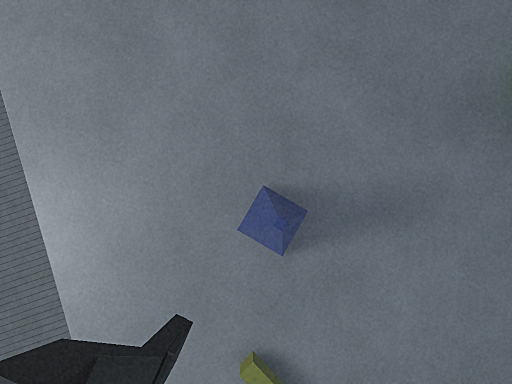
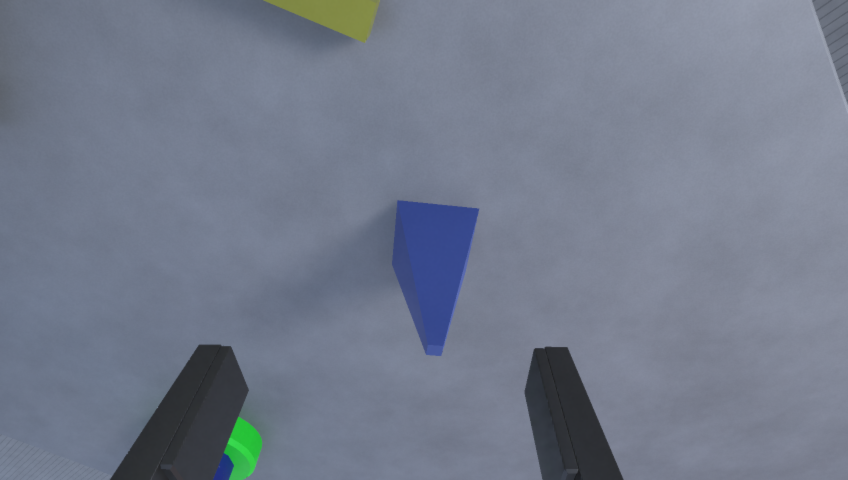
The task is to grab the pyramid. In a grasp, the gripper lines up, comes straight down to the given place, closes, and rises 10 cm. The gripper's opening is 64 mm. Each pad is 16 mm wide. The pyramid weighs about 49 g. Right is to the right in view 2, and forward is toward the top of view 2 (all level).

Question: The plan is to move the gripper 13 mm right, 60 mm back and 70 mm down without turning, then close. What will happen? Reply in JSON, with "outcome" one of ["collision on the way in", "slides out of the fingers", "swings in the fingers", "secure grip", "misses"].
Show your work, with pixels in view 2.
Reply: Open fingertips: (362, 323) and (507, 324)
Their height above the table: 57 mm
Way in: clear.
The fingers overlap it by 20 mm from their tips.
Width at the pads: 15 mm
Once gripped, the pads press on it about 15° from head-on.
Weight: about 49 g
Center of mass: (433, 263), 3 mm horizontally from the middle of where it's gripped
The pads can hold that.
Answer: {"outcome": "secure grip"}

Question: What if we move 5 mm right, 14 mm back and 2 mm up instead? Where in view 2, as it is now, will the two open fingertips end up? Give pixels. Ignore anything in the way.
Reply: (274, 412) and (542, 414)

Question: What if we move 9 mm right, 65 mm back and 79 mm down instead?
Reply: (356, 316) and (494, 317)
